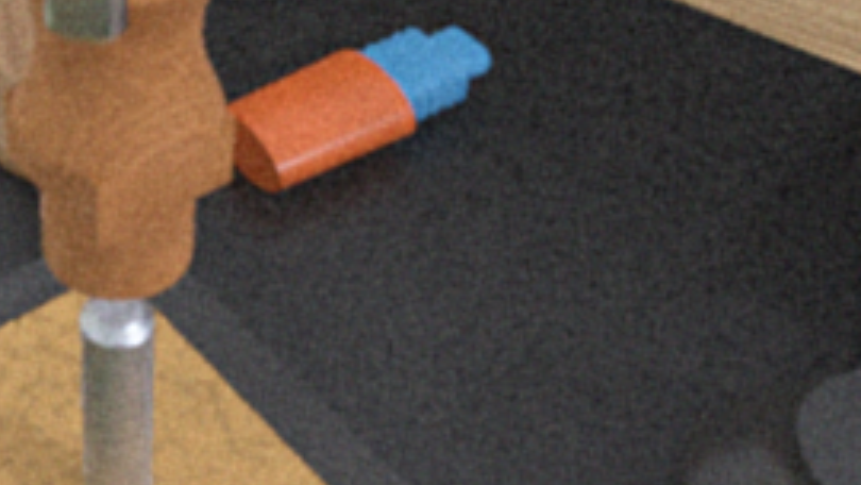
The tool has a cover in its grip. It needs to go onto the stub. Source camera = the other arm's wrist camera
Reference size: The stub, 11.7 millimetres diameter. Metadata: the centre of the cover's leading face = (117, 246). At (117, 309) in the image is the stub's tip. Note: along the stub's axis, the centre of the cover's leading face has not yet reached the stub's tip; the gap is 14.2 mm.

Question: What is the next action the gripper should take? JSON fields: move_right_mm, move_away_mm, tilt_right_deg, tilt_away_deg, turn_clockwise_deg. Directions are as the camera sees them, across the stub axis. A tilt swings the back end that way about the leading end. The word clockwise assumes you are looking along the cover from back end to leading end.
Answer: {"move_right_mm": 0.0, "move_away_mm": 0.0, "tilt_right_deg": 0, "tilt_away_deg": 0, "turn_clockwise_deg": 0}

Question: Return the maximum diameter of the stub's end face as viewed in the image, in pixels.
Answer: 50 px

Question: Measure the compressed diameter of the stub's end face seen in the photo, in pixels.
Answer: 38 px

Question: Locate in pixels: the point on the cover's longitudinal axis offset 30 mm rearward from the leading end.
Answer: (117, 95)

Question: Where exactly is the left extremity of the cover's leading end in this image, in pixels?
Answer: (43, 245)

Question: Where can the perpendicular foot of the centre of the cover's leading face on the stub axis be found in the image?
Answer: (117, 246)

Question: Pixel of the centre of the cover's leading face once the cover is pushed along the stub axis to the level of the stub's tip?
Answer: (117, 309)

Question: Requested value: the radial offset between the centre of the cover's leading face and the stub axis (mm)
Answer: 0.0 mm
